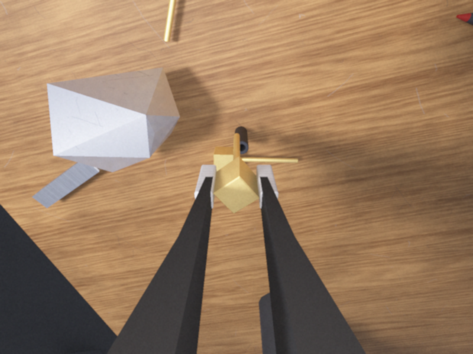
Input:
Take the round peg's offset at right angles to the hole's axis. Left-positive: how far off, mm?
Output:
3.4 mm
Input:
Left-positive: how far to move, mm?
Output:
-3.4 mm
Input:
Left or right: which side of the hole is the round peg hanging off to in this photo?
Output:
left
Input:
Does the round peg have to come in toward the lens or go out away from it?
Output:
out
